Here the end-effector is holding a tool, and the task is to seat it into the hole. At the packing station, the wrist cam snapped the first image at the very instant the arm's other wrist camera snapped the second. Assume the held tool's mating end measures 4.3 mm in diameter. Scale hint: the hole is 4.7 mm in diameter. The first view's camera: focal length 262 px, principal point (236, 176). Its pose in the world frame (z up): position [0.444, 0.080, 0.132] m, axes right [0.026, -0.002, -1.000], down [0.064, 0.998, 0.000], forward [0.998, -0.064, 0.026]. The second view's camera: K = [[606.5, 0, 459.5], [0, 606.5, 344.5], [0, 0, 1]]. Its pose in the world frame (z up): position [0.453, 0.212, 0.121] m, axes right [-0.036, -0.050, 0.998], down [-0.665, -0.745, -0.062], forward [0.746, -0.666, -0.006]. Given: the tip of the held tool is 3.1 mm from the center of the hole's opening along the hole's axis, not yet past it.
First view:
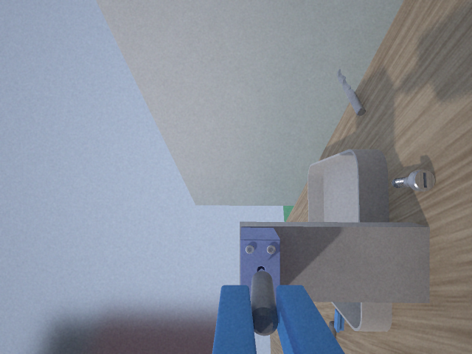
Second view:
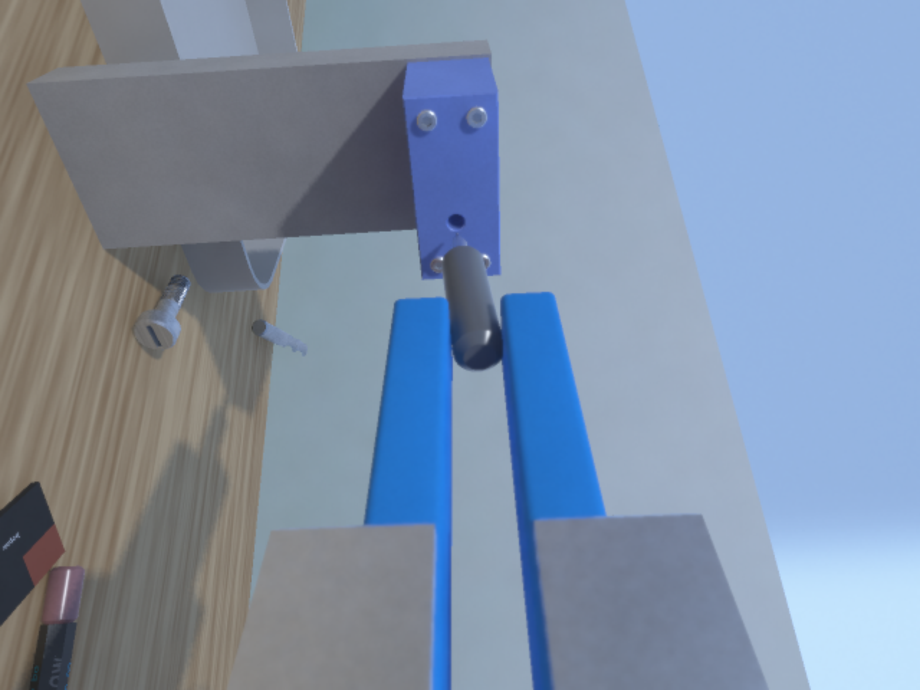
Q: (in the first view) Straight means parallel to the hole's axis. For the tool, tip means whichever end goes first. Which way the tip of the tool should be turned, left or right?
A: It should be turned to the left.
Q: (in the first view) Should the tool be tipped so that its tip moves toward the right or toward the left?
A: Its tip should move toward the left.
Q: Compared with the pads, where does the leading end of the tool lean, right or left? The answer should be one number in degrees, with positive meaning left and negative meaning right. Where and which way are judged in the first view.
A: -5
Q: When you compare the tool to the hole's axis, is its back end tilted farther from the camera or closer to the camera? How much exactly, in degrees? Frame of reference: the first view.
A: 0 deg
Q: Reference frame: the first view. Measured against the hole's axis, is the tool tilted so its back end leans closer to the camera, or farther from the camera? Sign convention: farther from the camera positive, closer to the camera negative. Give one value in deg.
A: 0
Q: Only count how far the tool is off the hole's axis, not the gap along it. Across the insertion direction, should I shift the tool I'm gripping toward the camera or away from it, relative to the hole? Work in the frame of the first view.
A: I should shift it away from the camera.
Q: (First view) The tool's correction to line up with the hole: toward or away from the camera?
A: Away
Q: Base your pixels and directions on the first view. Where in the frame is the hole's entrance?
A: (261, 270)
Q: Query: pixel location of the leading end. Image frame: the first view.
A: (261, 269)
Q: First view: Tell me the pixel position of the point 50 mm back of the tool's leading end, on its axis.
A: (263, 316)
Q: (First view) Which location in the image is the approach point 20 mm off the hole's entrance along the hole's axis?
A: (264, 284)
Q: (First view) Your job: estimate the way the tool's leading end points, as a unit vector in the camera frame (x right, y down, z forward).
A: [0.08, -0.02, 1.00]
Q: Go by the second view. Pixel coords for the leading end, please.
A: (456, 233)
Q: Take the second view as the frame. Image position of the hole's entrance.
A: (456, 222)
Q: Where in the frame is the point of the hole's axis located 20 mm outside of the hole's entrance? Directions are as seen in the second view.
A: (458, 258)
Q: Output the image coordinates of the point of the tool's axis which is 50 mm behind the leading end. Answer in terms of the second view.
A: (477, 342)
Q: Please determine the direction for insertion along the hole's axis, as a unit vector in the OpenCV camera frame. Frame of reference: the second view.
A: [-0.03, -0.61, 0.79]
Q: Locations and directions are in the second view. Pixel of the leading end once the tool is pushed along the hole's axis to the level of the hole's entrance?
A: (456, 228)
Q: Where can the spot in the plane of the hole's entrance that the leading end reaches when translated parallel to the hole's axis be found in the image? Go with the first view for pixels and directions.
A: (261, 267)
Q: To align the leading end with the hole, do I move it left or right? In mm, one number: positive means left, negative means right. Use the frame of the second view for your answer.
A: 0
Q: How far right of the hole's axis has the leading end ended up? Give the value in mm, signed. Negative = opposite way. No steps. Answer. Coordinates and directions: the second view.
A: 0
